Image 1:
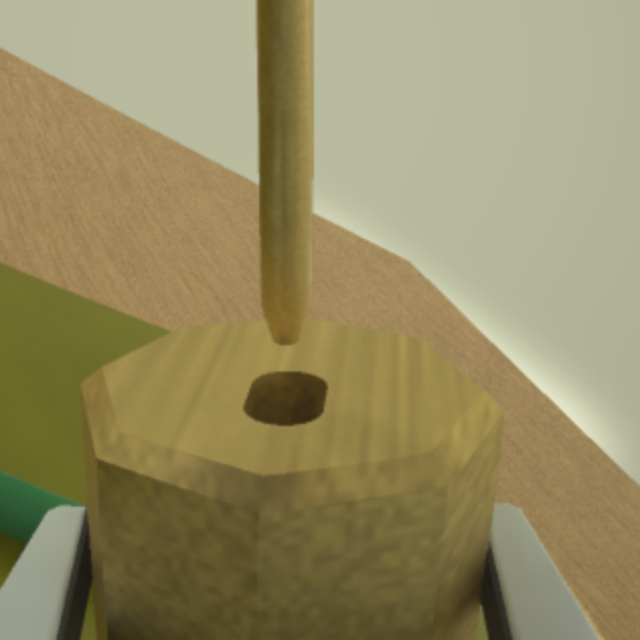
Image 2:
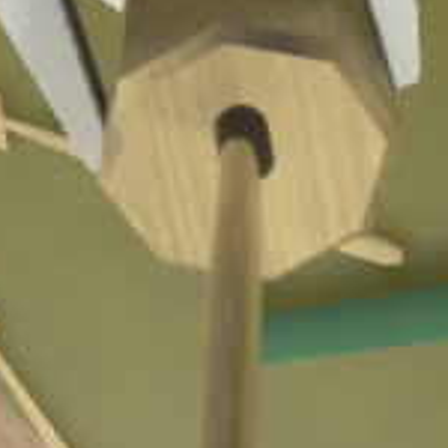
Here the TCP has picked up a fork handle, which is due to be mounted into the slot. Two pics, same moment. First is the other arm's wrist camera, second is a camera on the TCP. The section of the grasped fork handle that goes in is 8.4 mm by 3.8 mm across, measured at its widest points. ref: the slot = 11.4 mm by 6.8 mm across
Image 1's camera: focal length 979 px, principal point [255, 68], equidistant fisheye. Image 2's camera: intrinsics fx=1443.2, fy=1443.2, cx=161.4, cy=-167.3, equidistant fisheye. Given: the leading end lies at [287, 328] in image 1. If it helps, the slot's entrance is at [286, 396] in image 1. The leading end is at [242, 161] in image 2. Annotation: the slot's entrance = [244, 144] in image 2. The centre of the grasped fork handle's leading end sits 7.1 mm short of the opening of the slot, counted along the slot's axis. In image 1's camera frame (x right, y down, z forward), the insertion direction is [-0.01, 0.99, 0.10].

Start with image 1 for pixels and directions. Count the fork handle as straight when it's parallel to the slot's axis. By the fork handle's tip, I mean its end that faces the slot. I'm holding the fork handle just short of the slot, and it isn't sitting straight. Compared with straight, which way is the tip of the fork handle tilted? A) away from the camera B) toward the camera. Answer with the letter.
A

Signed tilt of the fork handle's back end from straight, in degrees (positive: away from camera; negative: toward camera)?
-12.3°

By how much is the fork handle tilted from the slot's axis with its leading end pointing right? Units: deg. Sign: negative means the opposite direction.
1.2

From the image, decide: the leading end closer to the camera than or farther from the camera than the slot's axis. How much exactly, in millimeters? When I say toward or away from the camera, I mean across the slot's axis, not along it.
1.8 mm closer

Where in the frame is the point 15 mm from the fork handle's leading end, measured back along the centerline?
[286, 162]

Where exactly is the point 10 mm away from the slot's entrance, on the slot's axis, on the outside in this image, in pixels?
[289, 288]

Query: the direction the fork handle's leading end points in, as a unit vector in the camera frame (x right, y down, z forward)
[0.02, 0.95, 0.31]

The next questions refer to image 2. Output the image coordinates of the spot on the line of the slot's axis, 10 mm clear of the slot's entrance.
[246, 187]

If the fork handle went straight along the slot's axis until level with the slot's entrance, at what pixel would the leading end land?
[240, 132]

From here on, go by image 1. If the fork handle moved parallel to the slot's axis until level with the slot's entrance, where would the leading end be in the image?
[285, 405]
